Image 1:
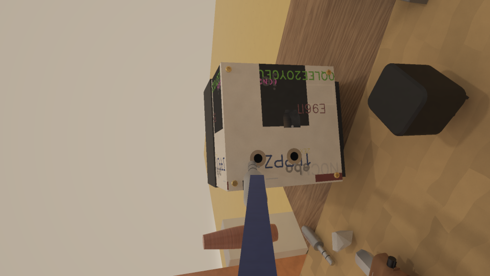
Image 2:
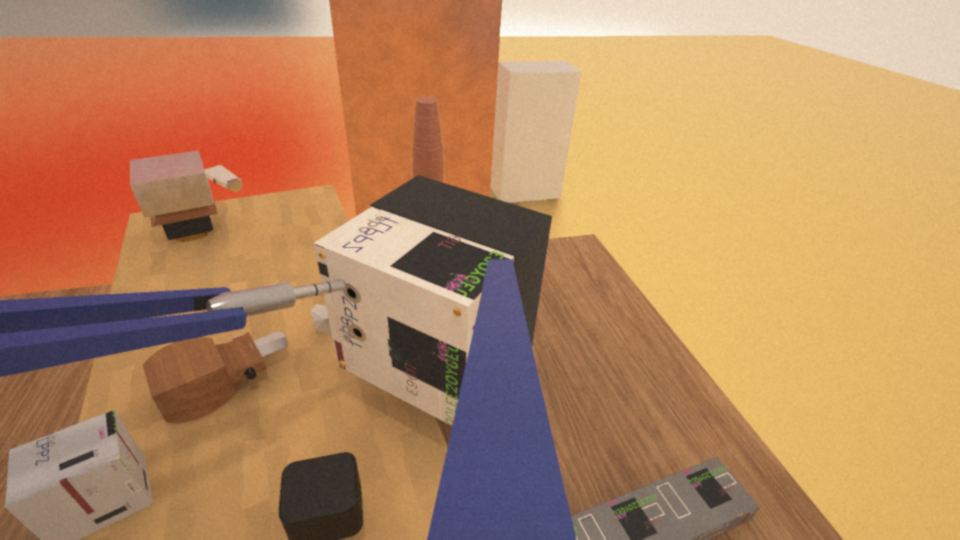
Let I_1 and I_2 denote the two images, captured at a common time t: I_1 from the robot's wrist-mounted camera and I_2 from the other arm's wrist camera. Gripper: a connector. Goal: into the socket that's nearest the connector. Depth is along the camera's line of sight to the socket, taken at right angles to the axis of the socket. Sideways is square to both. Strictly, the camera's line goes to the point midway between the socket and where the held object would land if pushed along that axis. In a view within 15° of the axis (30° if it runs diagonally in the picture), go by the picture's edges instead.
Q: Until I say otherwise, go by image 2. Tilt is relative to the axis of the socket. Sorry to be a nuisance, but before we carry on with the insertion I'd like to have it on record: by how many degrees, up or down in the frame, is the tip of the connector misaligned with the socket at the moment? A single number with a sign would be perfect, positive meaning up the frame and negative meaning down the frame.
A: -24°
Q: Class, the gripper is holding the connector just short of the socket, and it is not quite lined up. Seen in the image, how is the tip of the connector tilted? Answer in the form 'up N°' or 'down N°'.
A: down 24°
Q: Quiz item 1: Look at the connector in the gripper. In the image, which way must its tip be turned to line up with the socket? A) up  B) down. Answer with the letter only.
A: A
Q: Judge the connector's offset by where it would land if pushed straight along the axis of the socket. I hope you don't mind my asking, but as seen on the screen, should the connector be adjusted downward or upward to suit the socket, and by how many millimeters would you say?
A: Downward, 6.6 mm
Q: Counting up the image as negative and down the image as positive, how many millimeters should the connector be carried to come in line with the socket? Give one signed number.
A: +6.6 mm
